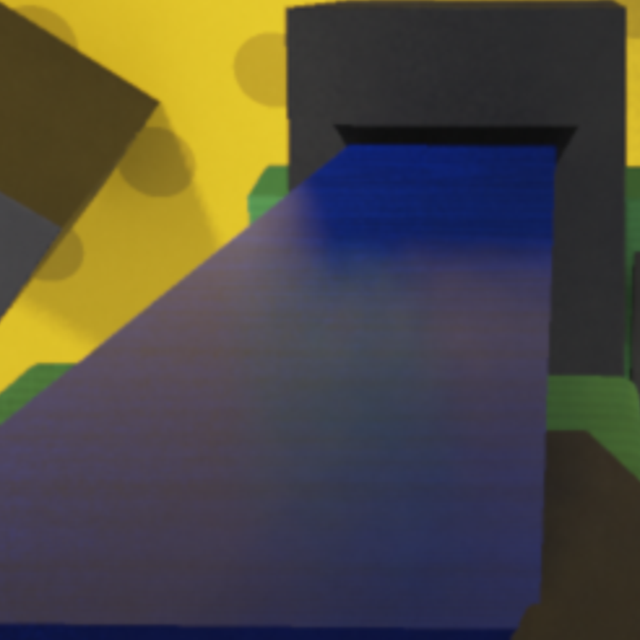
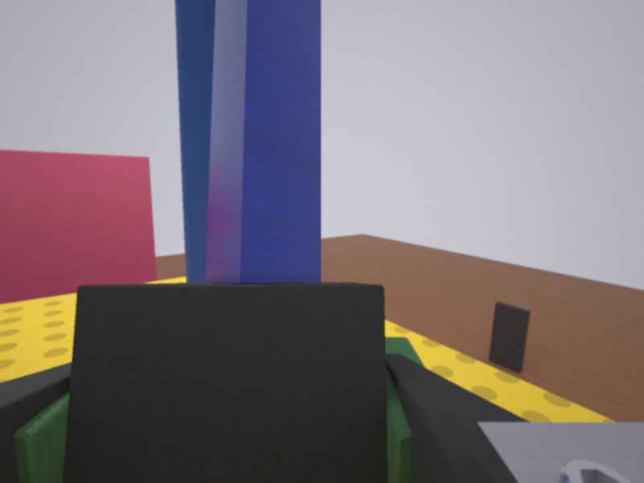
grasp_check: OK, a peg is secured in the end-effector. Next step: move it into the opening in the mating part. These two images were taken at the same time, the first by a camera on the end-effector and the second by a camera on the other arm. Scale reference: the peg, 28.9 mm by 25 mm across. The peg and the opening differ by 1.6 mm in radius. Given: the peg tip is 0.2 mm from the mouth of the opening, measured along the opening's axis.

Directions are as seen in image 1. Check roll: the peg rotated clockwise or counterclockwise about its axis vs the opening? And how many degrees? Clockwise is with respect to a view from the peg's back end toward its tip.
0 degrees

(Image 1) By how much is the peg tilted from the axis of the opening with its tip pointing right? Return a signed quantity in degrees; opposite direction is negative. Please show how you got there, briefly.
Tip at (452, 204)
50 mm back along its center line: (401, 310)
If it were straight, that would be at (401, 311)
The difference has a component of 0.1 px right
At about 10.41 px/mm, that's 0.1 / 10.41 = 0.0 mm
Its back end leans asin(0.0 / 50) = 0° that way
Answer: 0

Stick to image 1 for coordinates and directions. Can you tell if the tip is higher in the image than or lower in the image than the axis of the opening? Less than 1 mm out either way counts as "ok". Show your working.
Tip at (452, 204), opening at (456, 195)
Gap along the axis ≈ 0.2 mm
Pushed straight in, it lands at (452, 204)
Its miss has a component of 9.1 px down in the image
Scale that way ≈ 7.02 px/mm
Offset = 9.1 / 7.02 = 1.3 mm
Answer: lower

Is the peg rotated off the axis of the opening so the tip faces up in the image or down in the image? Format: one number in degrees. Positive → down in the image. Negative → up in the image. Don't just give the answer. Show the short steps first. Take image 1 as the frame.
Tip at (452, 204)
50 mm back along its center line: (401, 310)
If it were straight, that would be at (401, 311)
The difference has a component of 1.1 px up in the image
At about 10.17 px/mm, that's 1.1 / 10.17 = 0.1 mm
Its back end leans asin(0.1 / 50) = 0° that way
Answer: 0
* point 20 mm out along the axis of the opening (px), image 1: (441, 227)
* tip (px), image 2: (257, 282)
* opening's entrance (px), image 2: (260, 283)
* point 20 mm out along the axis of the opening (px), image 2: (262, 197)
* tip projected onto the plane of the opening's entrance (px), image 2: (257, 283)
